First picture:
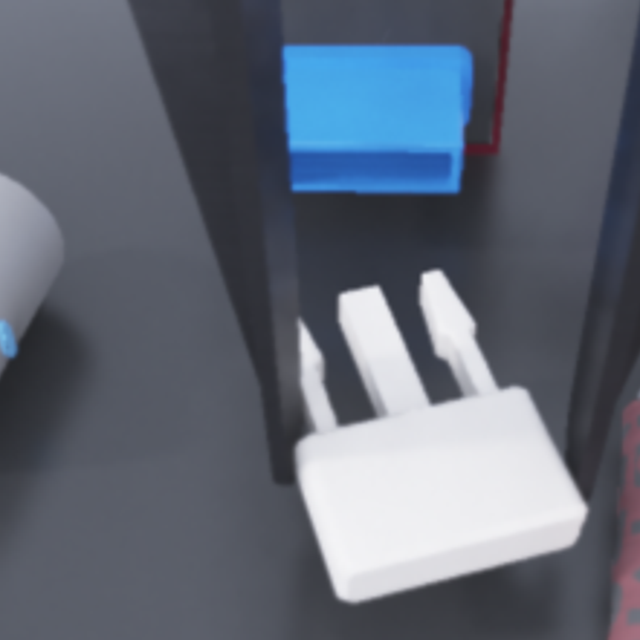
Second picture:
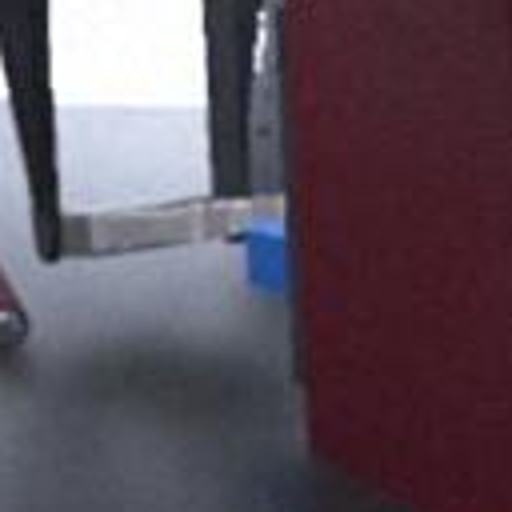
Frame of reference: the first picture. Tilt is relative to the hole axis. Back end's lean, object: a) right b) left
a

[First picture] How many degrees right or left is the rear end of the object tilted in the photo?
19.8° right.

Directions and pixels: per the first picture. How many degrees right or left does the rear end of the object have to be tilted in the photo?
19.8° left.

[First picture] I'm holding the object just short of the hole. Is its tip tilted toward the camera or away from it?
Toward the camera.
